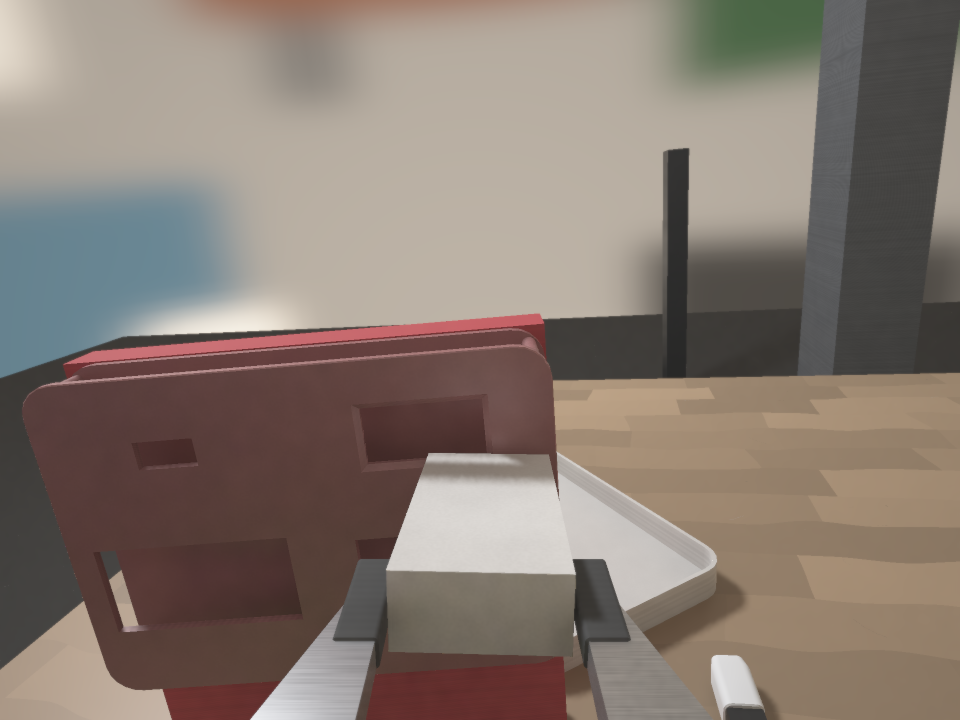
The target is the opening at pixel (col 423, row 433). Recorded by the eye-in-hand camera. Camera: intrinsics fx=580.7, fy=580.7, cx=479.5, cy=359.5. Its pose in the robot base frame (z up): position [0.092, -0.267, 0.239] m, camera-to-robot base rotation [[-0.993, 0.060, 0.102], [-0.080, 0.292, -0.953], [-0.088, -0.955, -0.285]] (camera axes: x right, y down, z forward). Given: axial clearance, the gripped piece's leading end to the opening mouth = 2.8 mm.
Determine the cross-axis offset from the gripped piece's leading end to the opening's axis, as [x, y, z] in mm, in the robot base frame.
[19.7, 1.5, 17.3]
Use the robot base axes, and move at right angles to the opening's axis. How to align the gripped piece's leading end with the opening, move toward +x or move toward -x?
+x
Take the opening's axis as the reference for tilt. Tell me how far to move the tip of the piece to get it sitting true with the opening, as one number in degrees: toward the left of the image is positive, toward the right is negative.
2.6°
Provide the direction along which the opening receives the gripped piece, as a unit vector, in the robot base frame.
[0.08, -1.00, 0.00]
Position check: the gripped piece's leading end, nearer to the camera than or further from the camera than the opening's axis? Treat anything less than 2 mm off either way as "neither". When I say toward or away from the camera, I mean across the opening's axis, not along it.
Further
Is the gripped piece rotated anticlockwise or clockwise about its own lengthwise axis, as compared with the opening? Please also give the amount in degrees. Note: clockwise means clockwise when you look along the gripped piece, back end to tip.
Clockwise, 4.9°
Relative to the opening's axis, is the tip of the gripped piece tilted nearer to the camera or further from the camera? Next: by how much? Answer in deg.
Further, 5.7°
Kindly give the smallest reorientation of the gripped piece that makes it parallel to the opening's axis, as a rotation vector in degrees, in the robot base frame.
[-6, 0, 2]
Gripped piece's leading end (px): (488, 481)
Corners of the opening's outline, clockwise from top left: (357, 410), (481, 400), (487, 456), (366, 466)
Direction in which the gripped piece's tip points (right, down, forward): [0.04, -0.18, 0.98]
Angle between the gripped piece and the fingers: 6.3°
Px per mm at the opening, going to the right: 3.1
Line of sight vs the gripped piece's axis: 22.5°
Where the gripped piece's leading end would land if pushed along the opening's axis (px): (488, 476)
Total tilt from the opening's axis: 6.3°
